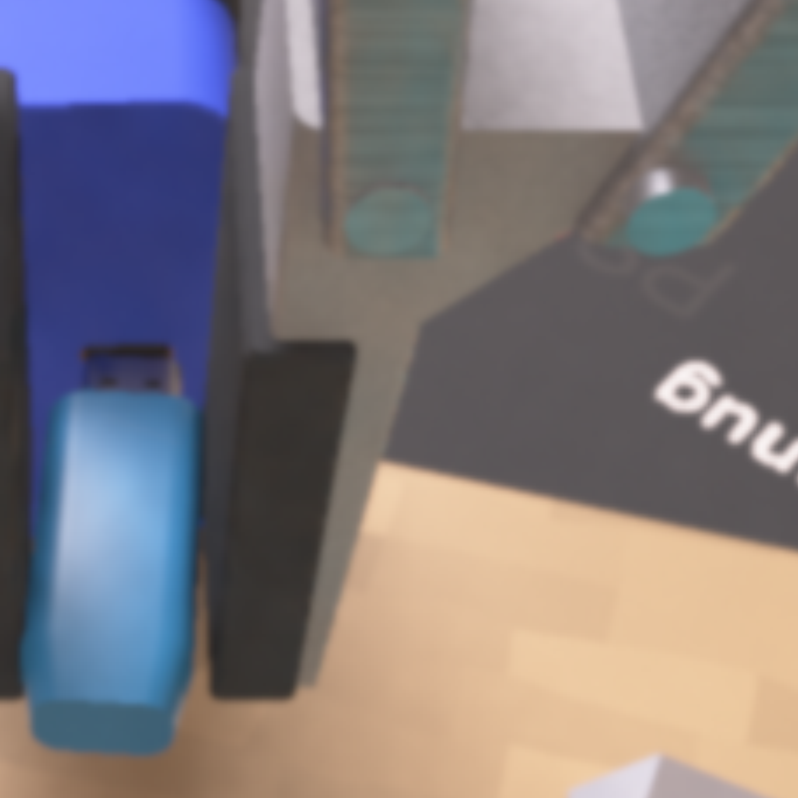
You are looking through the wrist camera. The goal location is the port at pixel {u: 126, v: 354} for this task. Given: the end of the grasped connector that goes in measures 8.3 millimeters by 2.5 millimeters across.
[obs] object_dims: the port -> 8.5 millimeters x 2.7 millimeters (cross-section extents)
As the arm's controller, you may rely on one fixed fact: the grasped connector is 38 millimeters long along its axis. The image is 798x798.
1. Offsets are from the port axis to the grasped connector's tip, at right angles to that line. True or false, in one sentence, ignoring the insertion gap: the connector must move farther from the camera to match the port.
True, it must move farther from the camera.
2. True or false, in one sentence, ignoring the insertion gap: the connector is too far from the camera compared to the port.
False, it is not too far from the camera.
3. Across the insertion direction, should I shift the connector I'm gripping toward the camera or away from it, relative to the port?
I should shift it away from the camera.
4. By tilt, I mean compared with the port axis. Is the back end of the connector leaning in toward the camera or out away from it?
toward
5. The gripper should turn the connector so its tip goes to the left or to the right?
So the tip goes to the left.
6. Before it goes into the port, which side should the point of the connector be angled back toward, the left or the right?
It should be angled back toward the left.
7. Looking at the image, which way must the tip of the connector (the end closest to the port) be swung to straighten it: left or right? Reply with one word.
left
